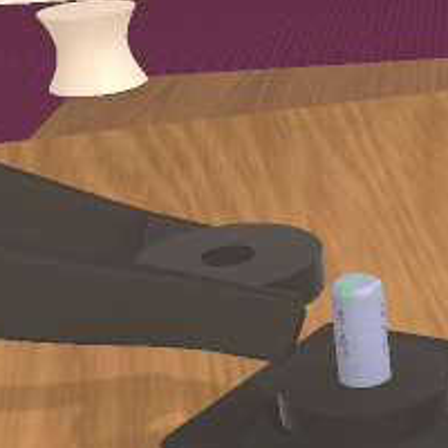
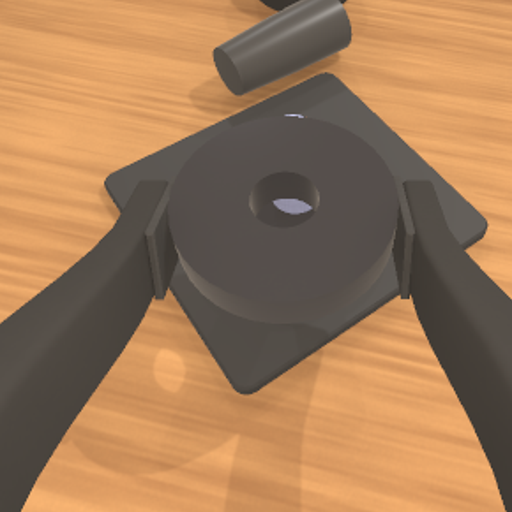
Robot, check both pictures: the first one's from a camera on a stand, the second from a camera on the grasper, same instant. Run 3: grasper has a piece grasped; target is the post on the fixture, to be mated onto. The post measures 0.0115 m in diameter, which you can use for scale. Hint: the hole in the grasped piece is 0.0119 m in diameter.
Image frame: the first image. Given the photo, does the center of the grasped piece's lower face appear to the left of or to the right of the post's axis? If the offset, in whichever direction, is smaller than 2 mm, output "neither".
Left
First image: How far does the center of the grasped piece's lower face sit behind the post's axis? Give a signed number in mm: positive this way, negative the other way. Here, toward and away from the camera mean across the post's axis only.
-8.4
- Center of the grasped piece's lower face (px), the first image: (232, 291)
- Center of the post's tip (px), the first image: (355, 280)
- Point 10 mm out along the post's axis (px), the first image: (351, 237)
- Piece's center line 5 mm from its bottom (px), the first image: (229, 269)
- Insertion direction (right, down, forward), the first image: [0.06, 0.91, 0.40]
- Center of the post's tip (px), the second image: (292, 129)
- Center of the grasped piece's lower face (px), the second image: (286, 224)
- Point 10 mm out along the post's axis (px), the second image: (290, 95)
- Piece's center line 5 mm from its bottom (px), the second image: (285, 208)
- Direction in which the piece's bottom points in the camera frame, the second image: [-0.02, 0.59, 0.80]
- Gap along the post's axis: 4.2 mm
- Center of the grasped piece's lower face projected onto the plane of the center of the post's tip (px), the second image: (287, 237)
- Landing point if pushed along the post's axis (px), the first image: (235, 309)
